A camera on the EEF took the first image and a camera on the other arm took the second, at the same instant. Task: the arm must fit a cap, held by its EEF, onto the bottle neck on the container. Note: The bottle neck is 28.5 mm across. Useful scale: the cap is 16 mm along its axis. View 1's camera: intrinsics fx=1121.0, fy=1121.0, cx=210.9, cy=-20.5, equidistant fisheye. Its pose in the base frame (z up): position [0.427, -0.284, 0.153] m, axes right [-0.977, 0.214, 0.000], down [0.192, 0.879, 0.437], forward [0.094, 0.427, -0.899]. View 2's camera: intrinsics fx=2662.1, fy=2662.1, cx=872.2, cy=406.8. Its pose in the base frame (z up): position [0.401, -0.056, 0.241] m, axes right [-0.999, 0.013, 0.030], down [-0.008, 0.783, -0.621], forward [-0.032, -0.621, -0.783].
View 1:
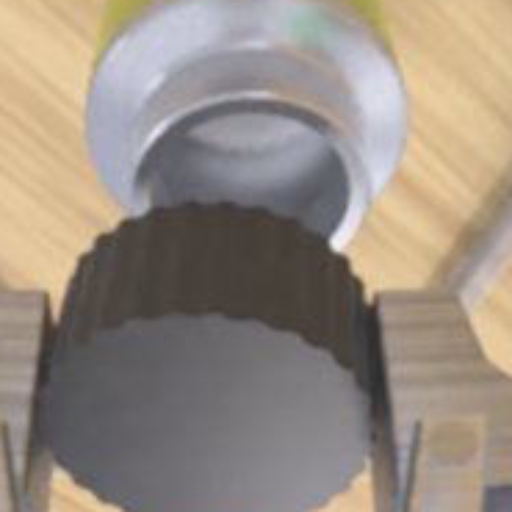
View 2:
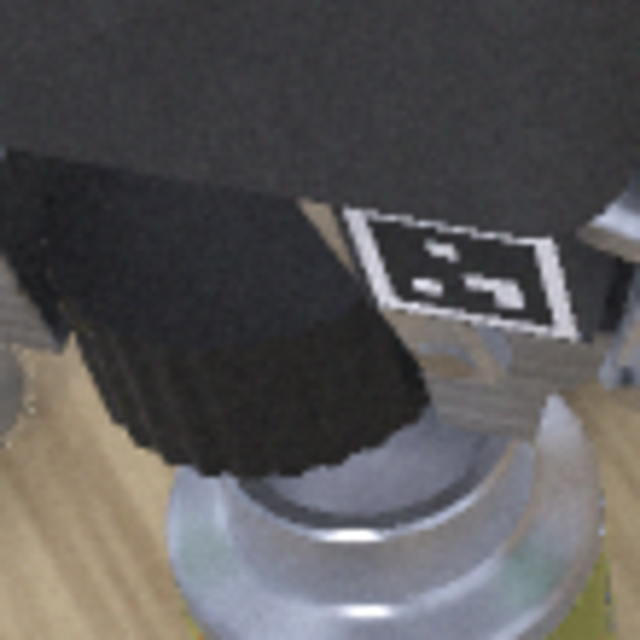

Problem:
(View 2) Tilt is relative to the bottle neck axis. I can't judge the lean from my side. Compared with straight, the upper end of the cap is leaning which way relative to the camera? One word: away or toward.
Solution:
away
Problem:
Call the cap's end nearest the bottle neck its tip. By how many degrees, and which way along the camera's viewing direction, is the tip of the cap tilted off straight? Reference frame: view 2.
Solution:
1.6° toward the camera
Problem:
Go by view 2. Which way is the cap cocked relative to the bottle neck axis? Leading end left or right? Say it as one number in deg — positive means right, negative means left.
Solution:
+3.7
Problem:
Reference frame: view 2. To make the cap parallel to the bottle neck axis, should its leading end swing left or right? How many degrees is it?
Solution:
Left, 3.7 degrees
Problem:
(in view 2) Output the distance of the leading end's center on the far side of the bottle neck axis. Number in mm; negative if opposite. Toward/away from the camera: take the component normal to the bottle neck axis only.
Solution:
-2.2
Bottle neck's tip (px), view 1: (250, 197)
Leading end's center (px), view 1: (216, 320)
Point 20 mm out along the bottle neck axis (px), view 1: (256, 315)
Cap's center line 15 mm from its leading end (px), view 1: (206, 424)
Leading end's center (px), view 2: (284, 328)
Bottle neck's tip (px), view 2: (368, 411)
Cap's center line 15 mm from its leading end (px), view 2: (245, 208)
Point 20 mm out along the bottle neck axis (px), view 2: (340, 265)
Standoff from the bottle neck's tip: 15.9 mm
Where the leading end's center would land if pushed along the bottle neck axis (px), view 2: (310, 442)
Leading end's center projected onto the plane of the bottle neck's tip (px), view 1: (216, 228)
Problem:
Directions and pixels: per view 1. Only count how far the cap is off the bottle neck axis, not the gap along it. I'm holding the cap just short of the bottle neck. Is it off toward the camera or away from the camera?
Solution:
It's off away from the camera.
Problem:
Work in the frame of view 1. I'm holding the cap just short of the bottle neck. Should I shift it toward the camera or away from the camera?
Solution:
I should shift it toward the camera.
